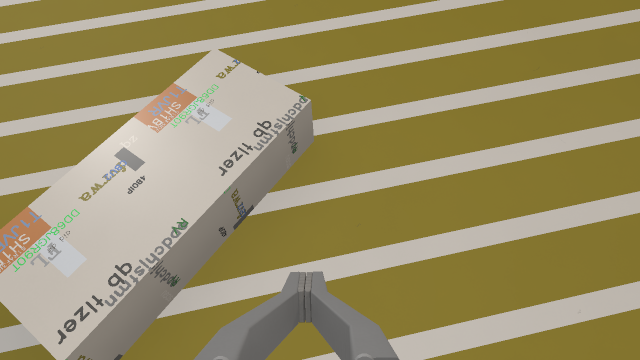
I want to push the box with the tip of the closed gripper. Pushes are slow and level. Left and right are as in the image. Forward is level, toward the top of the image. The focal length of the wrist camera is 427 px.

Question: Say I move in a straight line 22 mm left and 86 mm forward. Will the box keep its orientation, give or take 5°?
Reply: No.

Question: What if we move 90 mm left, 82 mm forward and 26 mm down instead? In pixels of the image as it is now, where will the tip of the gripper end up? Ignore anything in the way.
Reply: (147, 155)

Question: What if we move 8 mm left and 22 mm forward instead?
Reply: (289, 235)

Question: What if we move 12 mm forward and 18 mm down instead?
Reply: (309, 272)

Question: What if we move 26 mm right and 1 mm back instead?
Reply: (372, 288)

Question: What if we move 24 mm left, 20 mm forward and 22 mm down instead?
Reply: (259, 259)

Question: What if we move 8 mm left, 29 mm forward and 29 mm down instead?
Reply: (294, 245)
